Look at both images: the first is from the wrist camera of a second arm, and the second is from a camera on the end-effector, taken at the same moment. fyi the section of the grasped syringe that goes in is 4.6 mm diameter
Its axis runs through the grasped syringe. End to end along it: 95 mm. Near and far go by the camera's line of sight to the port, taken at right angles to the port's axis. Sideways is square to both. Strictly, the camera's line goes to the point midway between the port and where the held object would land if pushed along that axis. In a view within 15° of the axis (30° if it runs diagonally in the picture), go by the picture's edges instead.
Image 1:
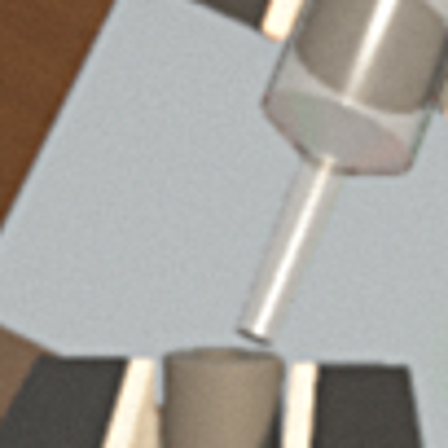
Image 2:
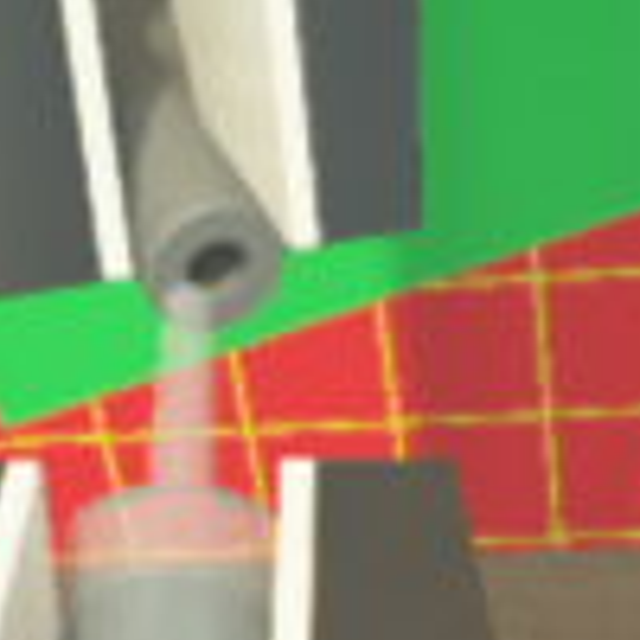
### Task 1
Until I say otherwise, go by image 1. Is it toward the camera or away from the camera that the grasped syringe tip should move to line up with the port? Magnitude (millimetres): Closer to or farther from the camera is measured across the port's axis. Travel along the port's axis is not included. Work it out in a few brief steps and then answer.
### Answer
Image 1: tip at (254, 337), port at (223, 354)
Image 2: tip at (189, 301), port at (217, 270)
Let g be the gap along the axis, d the offset away from image 1's camera, and s the offset to the right in image 1
s ≈ 2.8 mm
In image 1 it looks 1.6 mm out along the axis: 0.99 g + 0.14 d = 1.6
In image 2 it looks 0.8 mm out along the axis: 0.6 g + 0.73 d - 0.31 s = 0.8
Solving: g = 1.5 mm, d = 1.1 mm
=> Toward, 1.1 mm
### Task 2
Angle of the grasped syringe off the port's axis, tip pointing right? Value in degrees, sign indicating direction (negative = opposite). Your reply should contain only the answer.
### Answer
-22
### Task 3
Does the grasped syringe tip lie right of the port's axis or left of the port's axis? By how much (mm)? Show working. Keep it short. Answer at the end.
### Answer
Tip at (254, 337), port at (223, 354)
Gap along the axis ≈ 1.5 mm
Pushed straight in, it lands at (253, 353)
Its miss has a component of 30.5 px right
Scale that way ≈ 11.04 px/mm
Offset = 30.5 / 11.04 = 2.8 mm
=> Right, 2.8 mm
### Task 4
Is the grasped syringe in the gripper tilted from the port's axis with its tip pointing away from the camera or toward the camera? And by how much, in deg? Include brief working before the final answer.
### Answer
If it were straight, the grasped syringe would be seen about 83° from end-on
It's seen about 101° from end-on
Its tail end leans 101 - 83 = 18° away from the camera, so its tip points toward the camera
=> Toward, 18°
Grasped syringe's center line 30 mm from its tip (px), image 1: (373, 45)
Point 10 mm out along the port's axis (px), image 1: (223, 242)
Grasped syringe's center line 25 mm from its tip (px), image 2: (177, 601)
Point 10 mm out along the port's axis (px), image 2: (265, 344)
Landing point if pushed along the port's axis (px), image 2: (182, 290)
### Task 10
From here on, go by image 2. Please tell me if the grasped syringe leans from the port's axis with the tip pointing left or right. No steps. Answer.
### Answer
Right
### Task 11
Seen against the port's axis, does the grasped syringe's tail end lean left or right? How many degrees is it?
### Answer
Left, 27°
